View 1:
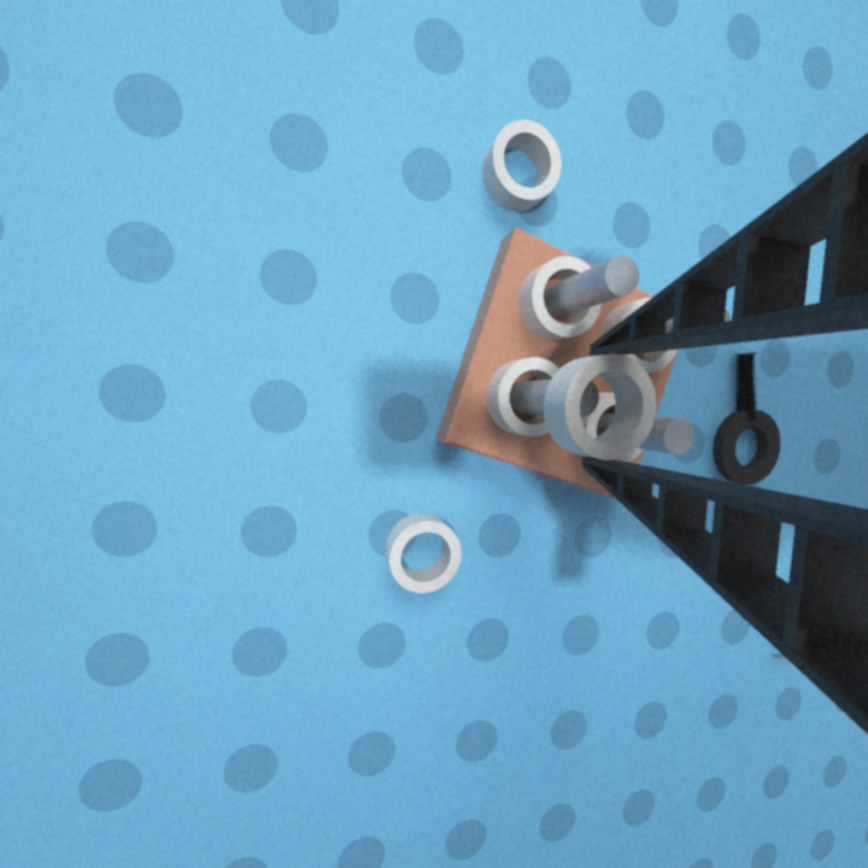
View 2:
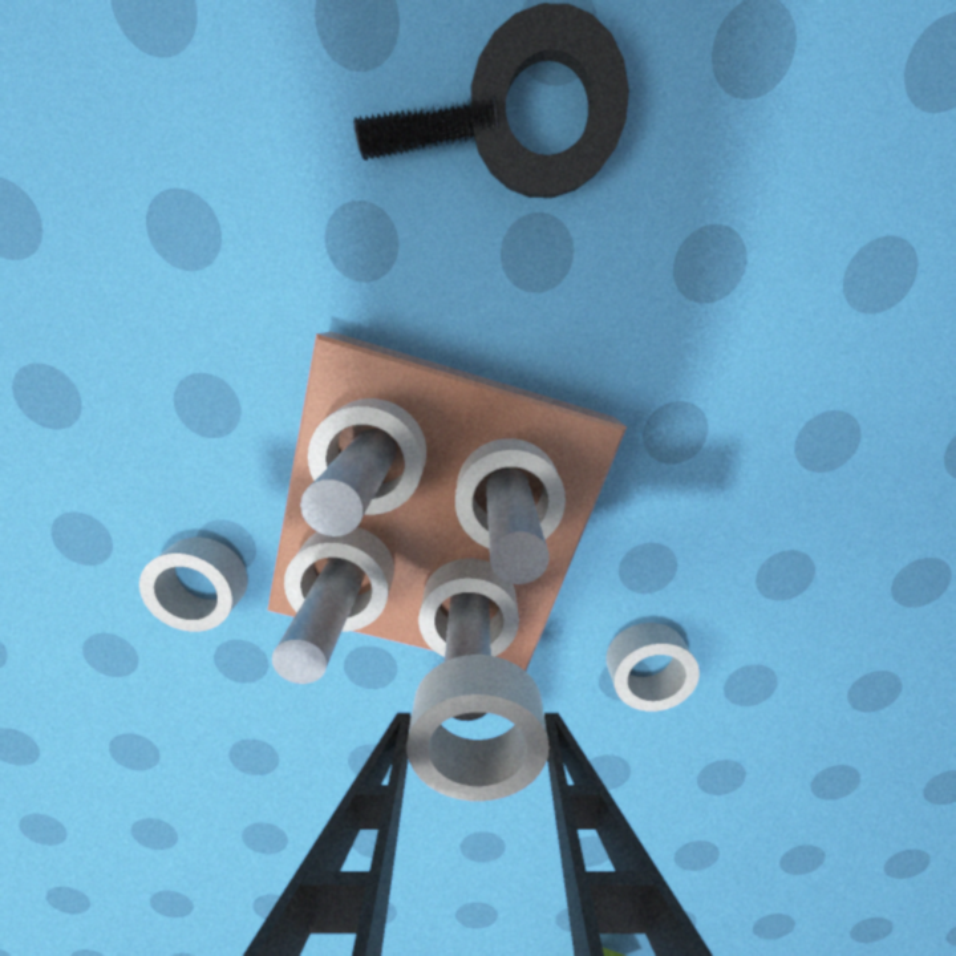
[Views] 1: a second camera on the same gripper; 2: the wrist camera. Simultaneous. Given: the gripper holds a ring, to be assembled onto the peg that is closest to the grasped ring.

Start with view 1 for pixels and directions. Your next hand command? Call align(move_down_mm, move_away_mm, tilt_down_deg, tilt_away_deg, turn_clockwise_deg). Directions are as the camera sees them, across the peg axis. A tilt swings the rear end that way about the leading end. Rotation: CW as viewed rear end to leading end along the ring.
align(-2.3, -0.5, 0, 0, 0)
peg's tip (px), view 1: (581, 397)
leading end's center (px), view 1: (586, 406)
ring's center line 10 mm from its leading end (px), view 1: (612, 407)
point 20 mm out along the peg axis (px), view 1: (636, 398)
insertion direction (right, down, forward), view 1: [-0.26, -0.09, 0.96]
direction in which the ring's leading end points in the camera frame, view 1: [-0.26, -0.08, 0.96]
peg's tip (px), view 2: (466, 701)
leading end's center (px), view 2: (477, 705)
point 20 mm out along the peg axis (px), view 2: (463, 798)
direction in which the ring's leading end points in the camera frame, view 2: [0.01, -0.33, 0.94]
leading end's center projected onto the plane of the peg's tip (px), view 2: (477, 699)
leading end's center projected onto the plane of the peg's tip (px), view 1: (582, 406)
